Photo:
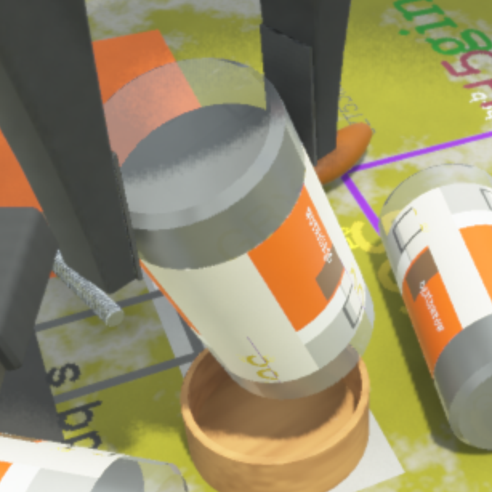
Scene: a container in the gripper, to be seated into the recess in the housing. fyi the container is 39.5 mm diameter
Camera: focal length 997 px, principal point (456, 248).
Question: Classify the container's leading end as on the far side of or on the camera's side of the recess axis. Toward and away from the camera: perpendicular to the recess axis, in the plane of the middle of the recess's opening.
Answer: Far side
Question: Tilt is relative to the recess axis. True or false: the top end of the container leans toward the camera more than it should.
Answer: True
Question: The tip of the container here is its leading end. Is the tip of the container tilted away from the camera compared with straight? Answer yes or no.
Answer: yes
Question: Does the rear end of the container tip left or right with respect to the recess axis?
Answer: Left
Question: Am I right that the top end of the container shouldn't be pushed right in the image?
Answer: No
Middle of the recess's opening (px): (276, 386)
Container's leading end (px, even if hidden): (297, 328)
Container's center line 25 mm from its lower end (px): (266, 278)
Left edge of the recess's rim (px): (187, 395)
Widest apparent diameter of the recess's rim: 175 px
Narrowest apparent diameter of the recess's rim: 131 px
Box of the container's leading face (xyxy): [228, 267, 367, 394]
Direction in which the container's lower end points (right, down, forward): [0.15, 0.52, 0.84]
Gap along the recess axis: 17 mm
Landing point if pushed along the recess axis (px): (301, 372)
